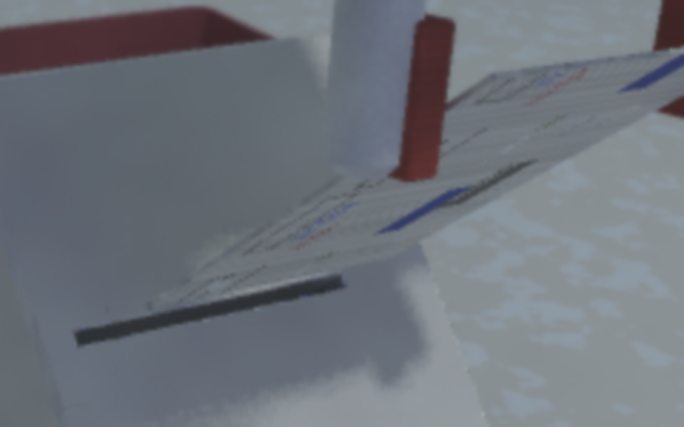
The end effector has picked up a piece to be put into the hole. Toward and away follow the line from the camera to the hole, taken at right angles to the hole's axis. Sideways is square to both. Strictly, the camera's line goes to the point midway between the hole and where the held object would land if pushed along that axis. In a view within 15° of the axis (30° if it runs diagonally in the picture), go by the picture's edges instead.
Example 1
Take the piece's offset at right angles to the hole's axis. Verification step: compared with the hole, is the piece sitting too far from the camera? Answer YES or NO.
YES

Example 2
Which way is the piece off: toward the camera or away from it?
Away from the camera, 10.0 mm.

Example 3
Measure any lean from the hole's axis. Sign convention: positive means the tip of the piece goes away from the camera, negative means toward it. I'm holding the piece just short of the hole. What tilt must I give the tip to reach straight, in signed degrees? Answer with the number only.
4

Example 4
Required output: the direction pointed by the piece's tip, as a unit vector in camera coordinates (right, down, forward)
[-0.40, 0.29, 0.87]

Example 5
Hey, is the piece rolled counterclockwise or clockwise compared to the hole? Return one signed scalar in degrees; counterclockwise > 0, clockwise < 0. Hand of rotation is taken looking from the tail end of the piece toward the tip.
1

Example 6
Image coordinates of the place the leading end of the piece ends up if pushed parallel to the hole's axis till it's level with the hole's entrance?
[259, 289]

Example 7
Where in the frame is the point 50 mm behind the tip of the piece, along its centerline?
[458, 168]

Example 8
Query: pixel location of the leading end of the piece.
[271, 280]

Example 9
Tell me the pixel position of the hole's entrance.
[215, 308]

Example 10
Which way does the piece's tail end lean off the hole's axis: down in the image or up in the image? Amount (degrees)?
Down, 2°

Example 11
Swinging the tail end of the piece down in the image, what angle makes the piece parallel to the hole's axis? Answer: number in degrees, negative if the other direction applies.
-2

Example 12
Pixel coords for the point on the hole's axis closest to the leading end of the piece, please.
[227, 300]

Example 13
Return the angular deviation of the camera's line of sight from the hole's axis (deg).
33°

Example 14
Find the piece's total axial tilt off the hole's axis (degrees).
5°
